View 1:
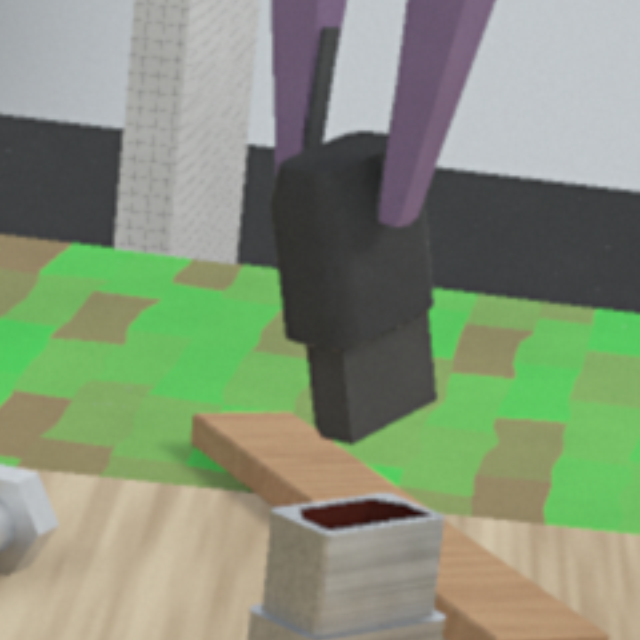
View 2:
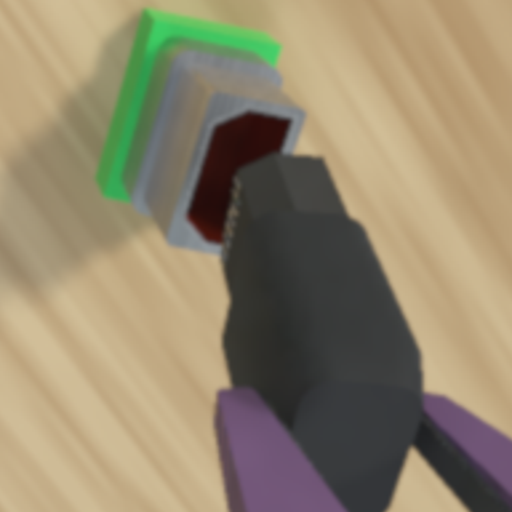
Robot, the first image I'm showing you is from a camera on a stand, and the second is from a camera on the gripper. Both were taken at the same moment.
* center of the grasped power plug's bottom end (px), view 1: [369, 417]
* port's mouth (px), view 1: [358, 513]
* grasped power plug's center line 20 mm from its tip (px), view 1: [358, 305]
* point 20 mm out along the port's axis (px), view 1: [370, 399]
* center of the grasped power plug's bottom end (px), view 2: [267, 218]
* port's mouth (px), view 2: [234, 179]
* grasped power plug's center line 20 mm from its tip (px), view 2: [295, 304]
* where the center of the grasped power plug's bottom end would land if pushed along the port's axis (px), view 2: [234, 176]
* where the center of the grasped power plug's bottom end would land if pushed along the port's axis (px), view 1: [359, 512]
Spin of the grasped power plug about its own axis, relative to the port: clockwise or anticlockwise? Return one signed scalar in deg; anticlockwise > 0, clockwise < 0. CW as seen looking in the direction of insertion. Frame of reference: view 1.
9.9
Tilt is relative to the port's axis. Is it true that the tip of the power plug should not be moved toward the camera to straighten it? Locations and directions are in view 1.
No
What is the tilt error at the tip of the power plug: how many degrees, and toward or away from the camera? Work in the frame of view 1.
6.3° away from the camera
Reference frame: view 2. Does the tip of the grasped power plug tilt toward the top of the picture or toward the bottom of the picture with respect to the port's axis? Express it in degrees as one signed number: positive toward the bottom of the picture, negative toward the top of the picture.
-11.6
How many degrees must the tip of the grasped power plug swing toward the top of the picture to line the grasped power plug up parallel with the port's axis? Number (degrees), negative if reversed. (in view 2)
-11.6
